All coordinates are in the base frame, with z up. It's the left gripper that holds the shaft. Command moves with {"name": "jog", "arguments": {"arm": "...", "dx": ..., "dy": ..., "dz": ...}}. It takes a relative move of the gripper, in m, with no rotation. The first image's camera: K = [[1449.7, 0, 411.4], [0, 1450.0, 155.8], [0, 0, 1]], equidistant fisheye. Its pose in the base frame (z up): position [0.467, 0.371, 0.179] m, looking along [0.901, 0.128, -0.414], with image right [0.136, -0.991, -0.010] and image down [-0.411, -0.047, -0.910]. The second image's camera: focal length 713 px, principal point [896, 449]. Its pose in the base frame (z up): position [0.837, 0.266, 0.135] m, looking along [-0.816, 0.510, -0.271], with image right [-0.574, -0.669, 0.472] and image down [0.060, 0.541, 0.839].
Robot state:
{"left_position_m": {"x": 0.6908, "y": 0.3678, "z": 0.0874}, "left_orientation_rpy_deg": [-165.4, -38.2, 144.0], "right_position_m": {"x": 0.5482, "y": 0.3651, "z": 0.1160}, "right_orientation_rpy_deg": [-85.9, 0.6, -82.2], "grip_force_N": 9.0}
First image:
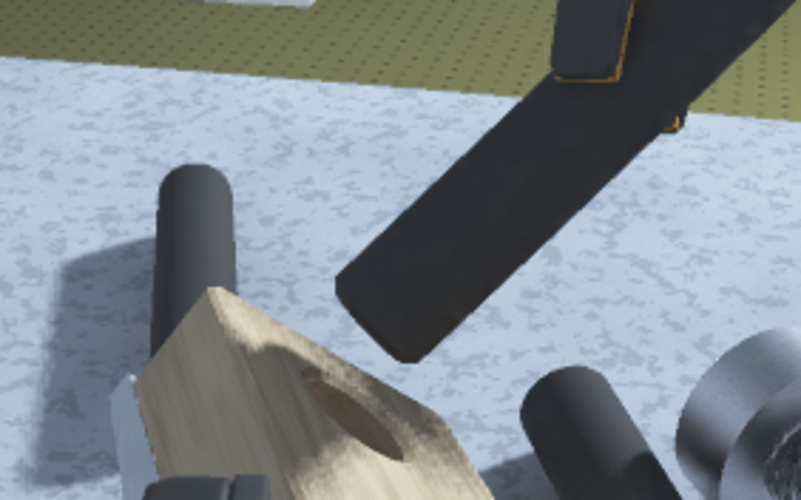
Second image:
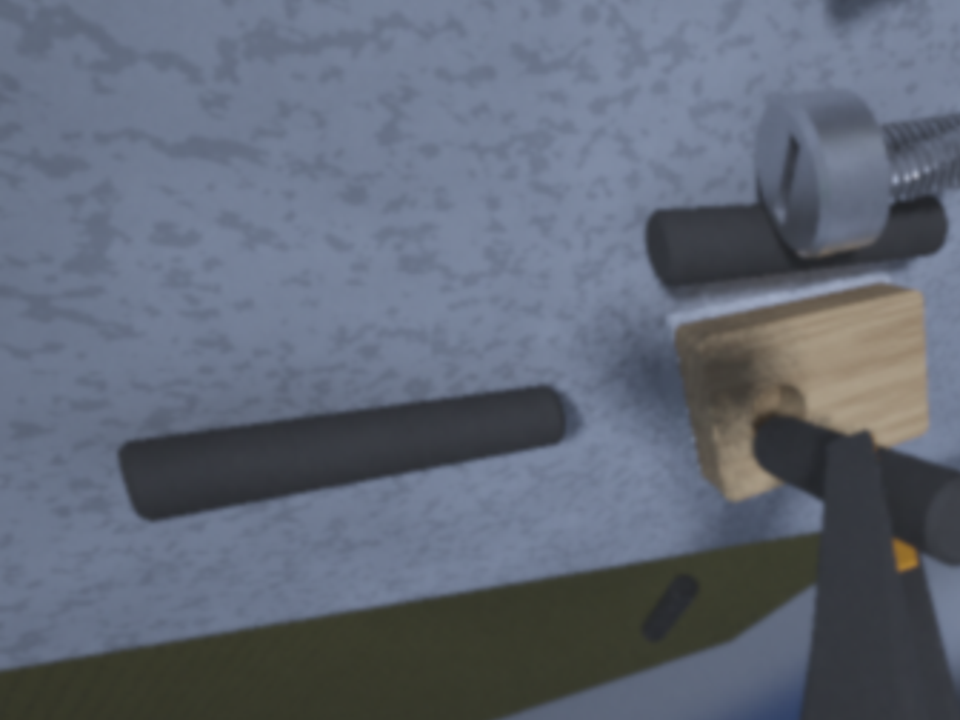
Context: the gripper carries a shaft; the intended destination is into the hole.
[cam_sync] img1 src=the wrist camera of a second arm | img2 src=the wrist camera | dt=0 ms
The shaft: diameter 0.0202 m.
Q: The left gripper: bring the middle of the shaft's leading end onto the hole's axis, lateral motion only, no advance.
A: {"name": "jog", "arguments": {"arm": "left", "dx": -0.0048, "dy": -0.0064, "dz": -0.0032}}
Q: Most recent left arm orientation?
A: [-165.4, -38.2, 144.0]
